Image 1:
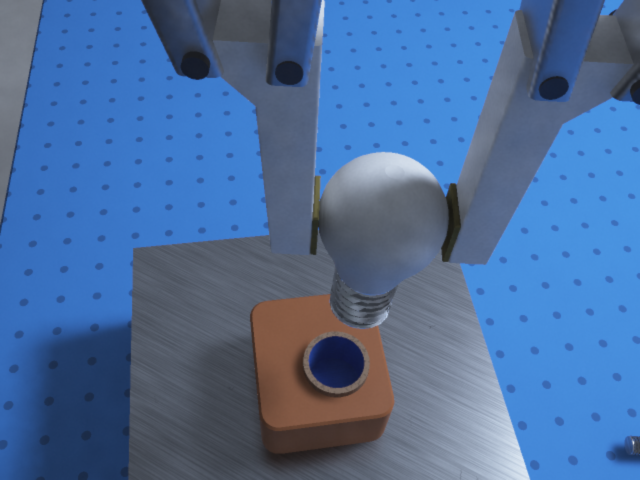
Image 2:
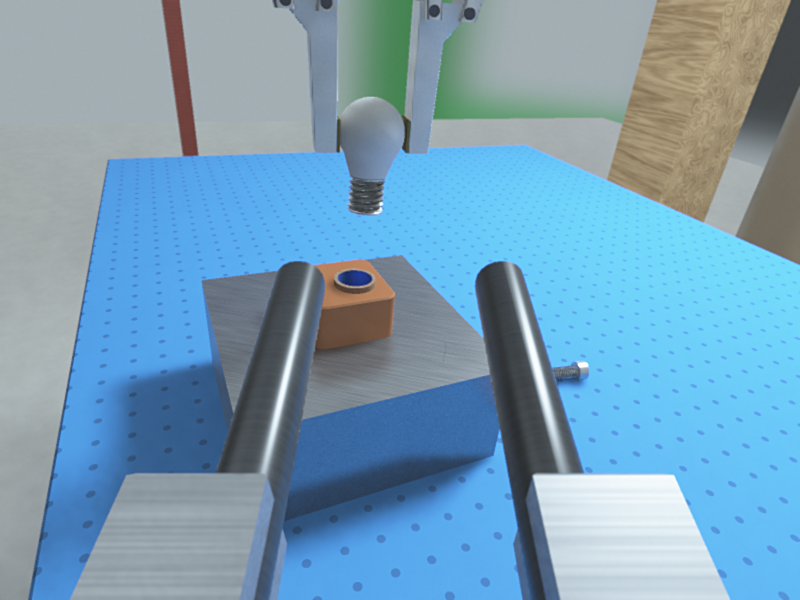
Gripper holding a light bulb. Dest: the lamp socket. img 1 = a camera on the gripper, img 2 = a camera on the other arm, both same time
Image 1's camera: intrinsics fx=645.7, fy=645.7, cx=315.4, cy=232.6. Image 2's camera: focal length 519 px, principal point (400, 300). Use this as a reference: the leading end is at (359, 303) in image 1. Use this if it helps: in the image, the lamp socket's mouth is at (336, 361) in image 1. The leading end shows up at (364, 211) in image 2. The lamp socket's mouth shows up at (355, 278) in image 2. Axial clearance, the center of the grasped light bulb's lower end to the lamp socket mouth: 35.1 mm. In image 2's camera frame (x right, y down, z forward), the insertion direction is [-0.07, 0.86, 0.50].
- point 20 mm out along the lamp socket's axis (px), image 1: (341, 332)
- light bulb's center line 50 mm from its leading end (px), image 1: (394, 174)
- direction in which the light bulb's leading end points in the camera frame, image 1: [-0.10, 0.64, 0.76]
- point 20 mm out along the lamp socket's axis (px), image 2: (356, 241)
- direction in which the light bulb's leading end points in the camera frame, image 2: [-0.11, 0.90, 0.42]
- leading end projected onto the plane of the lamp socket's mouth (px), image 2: (362, 276)
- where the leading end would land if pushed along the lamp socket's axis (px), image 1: (348, 358)

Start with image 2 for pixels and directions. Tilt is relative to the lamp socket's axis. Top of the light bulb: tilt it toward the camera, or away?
Toward

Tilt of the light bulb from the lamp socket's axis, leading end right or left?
left

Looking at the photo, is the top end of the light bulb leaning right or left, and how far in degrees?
Right, 2°

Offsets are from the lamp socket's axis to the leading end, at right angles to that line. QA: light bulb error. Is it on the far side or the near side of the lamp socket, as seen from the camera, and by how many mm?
Far side, 2 mm

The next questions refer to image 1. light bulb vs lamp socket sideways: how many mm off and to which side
4 mm, right

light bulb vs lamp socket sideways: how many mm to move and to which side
4 mm, left
